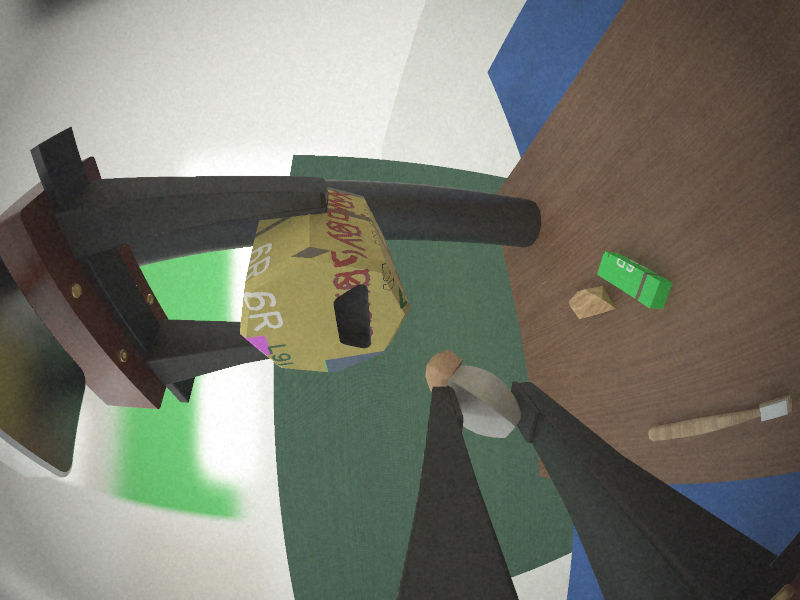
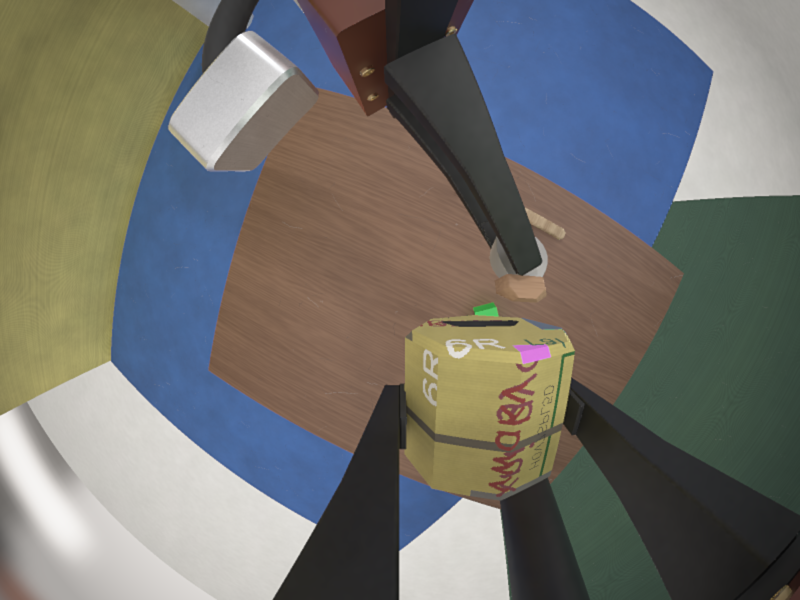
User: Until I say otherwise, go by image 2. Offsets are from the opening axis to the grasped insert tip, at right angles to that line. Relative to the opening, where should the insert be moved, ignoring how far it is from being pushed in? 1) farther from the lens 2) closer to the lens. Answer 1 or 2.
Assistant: 2
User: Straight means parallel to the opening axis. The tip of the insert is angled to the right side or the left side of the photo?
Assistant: It is angled to the right side.
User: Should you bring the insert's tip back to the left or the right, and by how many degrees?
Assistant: The left, 9°
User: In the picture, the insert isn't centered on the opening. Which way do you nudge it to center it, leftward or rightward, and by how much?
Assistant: Leftward, 14.2 mm
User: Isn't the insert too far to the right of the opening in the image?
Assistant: Yes
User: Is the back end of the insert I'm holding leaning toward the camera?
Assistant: No.
